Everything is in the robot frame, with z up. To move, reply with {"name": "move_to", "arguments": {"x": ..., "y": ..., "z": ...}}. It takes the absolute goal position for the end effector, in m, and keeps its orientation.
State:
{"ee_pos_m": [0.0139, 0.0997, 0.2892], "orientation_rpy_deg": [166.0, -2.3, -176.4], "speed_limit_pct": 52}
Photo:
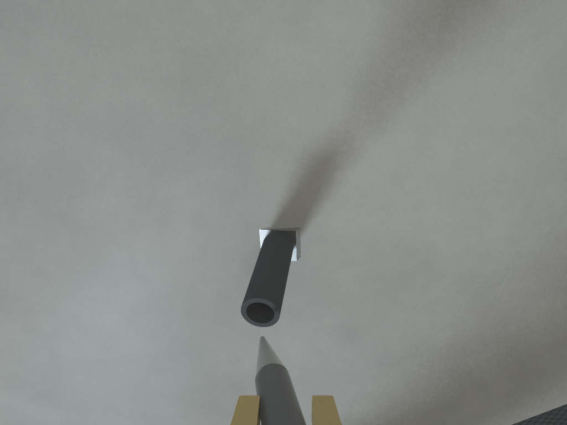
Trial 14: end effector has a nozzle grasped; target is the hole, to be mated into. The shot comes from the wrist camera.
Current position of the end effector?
[0.0139, 0.0997, 0.2892]

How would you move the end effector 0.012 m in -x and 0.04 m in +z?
{"name": "move_to", "arguments": {"x": 0.0019, "y": 0.0997, "z": 0.3292}}

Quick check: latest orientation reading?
[166.0, -2.3, -176.4]
